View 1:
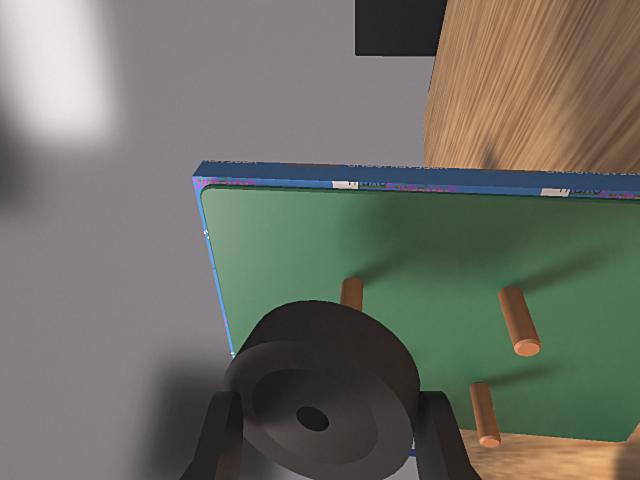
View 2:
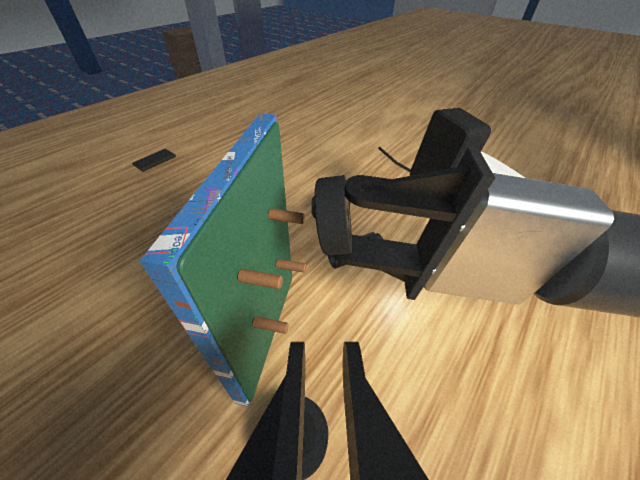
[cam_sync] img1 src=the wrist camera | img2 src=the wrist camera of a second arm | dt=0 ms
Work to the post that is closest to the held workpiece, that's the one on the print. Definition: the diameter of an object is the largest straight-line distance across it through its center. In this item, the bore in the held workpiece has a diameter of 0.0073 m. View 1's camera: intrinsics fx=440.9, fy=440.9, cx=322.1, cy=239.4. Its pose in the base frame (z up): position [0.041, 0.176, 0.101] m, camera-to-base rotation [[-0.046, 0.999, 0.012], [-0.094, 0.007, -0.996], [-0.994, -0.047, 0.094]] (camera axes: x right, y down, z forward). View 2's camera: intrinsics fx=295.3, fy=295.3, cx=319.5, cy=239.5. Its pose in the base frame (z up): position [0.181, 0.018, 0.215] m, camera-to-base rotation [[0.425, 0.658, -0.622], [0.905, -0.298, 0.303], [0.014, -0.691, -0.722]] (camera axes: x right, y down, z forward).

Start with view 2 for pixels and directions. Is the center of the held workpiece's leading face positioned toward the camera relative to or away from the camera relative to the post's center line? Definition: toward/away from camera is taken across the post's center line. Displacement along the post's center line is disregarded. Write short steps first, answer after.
View 2: leading end at (321, 217), post at (303, 218)
View 1: leading end at (331, 370), post at (348, 337)
Let g be the gap along the axis, d the offset away from view 2's camera, and s the offset downward in view 2
s ≈ -2.4 mm
In view 2 it looks 9.5 mm out along the axis: 0.98 g + 0.19 d = 9.5
In view 1 it looks -3.5 mm across the axis (right is positive): 0.65 d + 0.76 s = -3.5
Solving: g = 10.2 mm, d = -2.6 mm
=> toward

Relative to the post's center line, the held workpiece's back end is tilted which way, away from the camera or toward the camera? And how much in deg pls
toward, 2 degrees

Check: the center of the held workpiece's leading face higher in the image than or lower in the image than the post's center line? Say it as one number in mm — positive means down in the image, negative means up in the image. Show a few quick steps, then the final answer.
Leading end at (321, 217), post at (303, 218)
Gap along the axis ≈ 10.2 mm
Pushed straight on, it lands at (303, 214)
Its miss has a component of 4.3 px up in the image
Scale that way ≈ 1.81 px/mm
Offset = 4.3 / 1.81 = 2.4 mm
=> -2.4

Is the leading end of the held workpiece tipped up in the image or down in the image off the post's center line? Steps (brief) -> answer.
Leading end at (321, 217)
10 mm back along its center line: (340, 215)
If it were straight, that would be at (339, 219)
The difference has a component of 4.4 px up in the image
At about 1.86 px/mm, that's 4.4 / 1.86 = 2.4 mm
Its back end leans asin(2.4 / 10) = 14° that way, so its leading end points down in the image
=> down
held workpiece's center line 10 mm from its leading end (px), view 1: (318, 403)
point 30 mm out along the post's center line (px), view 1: (340, 453)
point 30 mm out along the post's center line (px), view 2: (357, 226)
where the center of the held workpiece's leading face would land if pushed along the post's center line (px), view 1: (334, 337)

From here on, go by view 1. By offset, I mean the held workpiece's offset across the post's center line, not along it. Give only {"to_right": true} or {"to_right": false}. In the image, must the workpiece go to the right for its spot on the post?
{"to_right": true}

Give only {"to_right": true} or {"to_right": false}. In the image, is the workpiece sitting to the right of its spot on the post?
{"to_right": false}
